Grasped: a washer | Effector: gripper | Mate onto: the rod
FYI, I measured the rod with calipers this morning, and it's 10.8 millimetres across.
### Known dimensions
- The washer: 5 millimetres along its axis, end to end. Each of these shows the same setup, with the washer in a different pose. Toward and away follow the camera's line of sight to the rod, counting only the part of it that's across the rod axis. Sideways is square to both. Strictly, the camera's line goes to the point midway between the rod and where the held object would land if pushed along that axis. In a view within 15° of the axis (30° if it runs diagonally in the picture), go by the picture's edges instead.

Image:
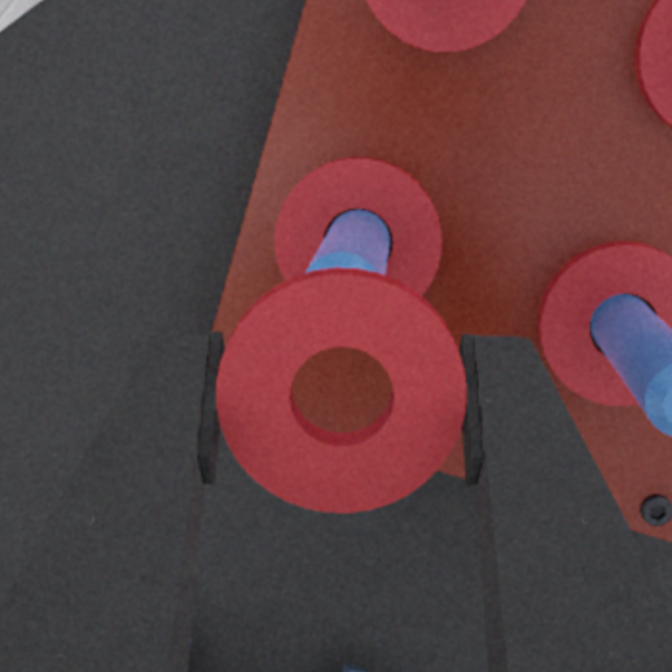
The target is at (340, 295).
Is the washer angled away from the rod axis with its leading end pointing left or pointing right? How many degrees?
Left, 4°
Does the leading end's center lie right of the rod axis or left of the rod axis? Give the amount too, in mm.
Right, 1.1 mm

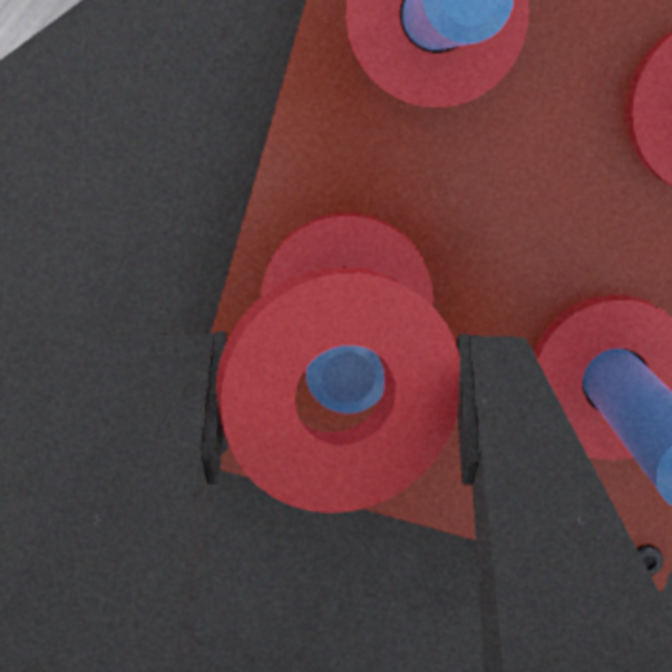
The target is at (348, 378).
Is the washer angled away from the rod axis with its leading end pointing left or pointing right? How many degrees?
Left, 15°
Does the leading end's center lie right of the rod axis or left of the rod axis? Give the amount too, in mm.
Left, 1.4 mm

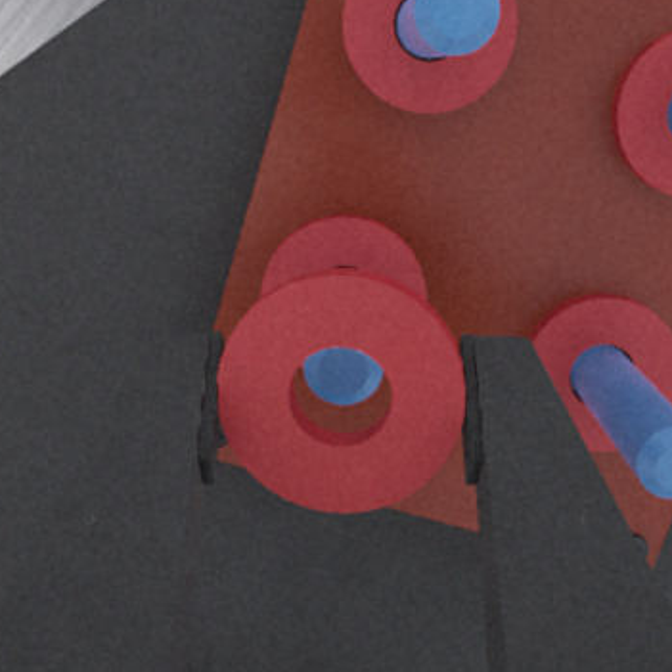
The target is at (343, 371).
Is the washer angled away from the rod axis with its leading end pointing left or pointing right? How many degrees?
Right, 5°
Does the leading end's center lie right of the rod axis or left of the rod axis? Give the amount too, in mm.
0.0 mm

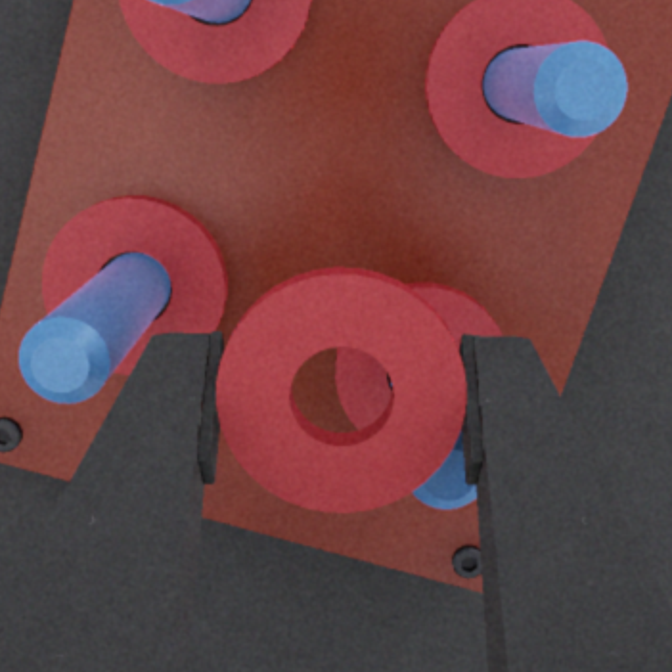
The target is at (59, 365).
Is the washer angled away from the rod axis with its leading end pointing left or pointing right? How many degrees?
0°
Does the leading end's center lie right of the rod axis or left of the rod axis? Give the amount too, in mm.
Right, 31.0 mm

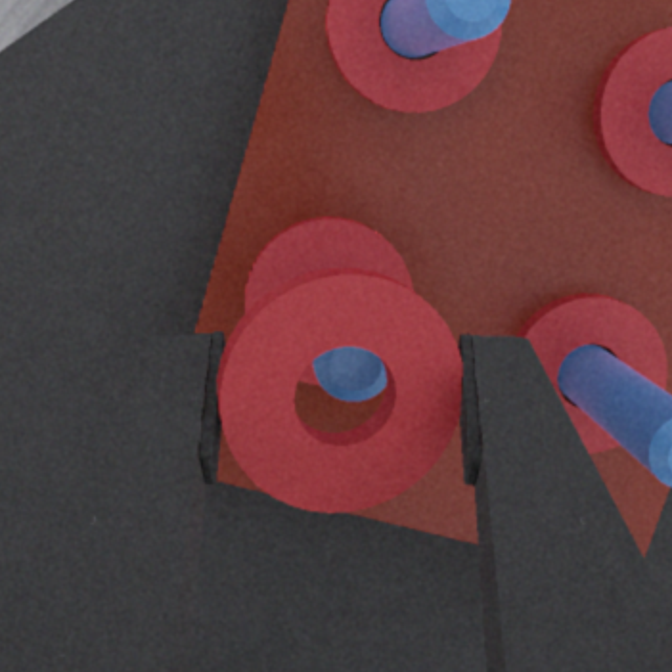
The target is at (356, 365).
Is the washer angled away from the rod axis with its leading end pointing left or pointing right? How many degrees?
Left, 6°
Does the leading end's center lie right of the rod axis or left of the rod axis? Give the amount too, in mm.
Left, 3.0 mm

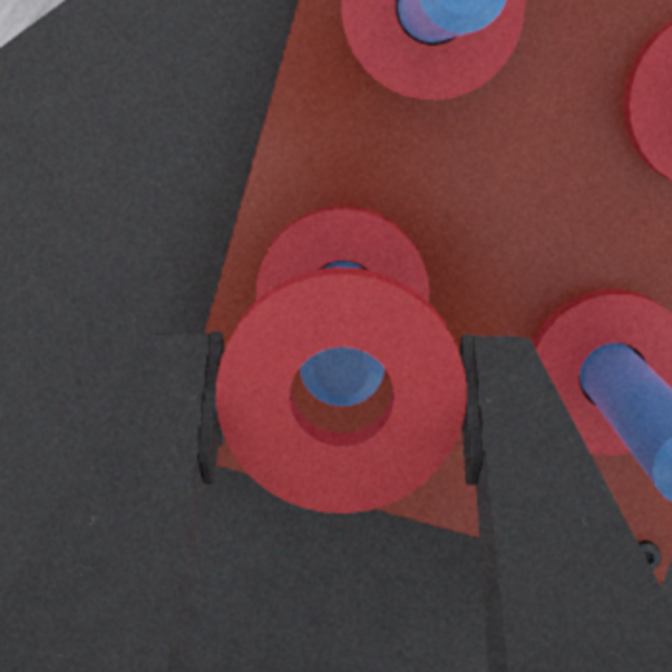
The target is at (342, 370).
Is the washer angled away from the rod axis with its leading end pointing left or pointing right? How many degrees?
0°
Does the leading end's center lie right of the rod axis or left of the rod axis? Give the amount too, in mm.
0.0 mm

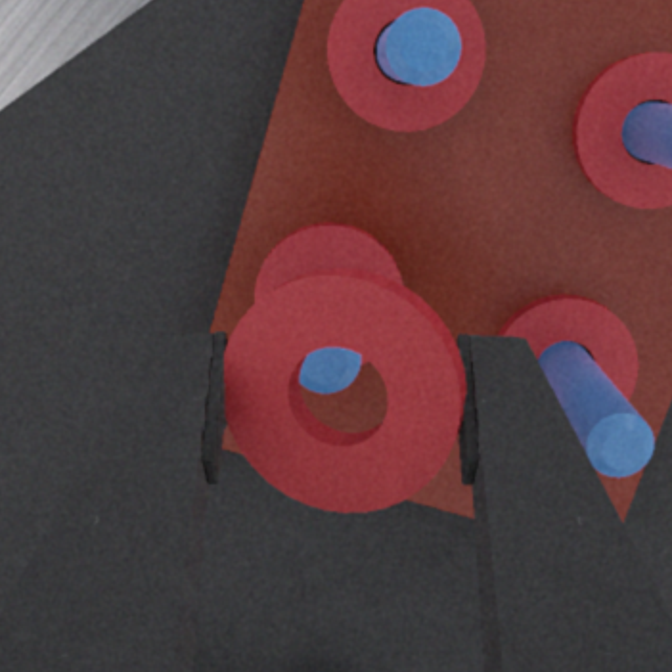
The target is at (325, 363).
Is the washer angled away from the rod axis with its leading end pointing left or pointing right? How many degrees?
Right, 15°
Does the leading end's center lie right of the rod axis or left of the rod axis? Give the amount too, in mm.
Right, 3.1 mm

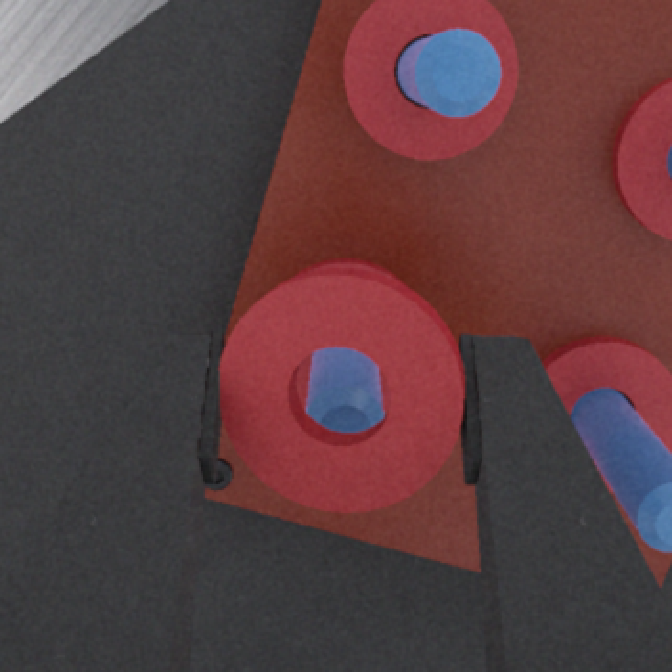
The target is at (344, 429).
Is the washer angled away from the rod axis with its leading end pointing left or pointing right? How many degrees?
Right, 10°
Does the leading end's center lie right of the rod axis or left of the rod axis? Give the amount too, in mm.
Right, 0.1 mm
